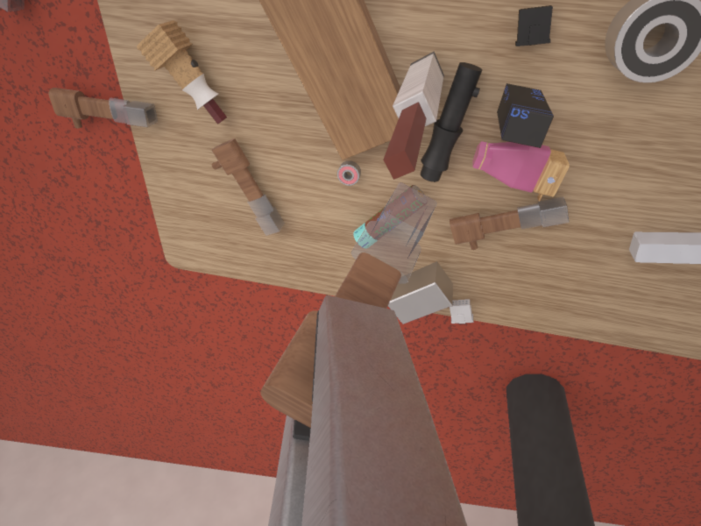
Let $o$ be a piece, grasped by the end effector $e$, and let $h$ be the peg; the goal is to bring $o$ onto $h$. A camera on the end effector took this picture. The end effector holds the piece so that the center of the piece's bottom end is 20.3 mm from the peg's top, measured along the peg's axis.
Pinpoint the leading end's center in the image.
(410, 206)

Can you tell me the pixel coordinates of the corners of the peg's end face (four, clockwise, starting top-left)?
(383, 159), (404, 150), (414, 171), (393, 179)

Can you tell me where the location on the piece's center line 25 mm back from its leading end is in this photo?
(387, 251)

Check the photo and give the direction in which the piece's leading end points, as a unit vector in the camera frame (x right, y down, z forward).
[0.38, -0.64, 0.67]

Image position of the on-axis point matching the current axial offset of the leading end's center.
(391, 189)

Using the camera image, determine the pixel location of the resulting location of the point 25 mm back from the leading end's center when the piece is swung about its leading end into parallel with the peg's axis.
(402, 246)

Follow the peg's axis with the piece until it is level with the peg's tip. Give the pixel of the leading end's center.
(415, 180)

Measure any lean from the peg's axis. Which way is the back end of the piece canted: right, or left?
It's canted left.

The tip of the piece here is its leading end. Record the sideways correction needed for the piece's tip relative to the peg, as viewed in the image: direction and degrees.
Left, 9°

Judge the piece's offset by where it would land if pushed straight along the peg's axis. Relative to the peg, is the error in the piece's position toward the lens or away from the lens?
Away from the lens

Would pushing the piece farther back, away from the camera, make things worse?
Yes

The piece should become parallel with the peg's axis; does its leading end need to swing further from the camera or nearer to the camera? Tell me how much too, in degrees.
9° further

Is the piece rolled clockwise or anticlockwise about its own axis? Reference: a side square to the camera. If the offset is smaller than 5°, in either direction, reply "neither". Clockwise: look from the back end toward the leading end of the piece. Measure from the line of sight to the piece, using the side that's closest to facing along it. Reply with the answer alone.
neither

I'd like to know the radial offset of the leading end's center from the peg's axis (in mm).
9
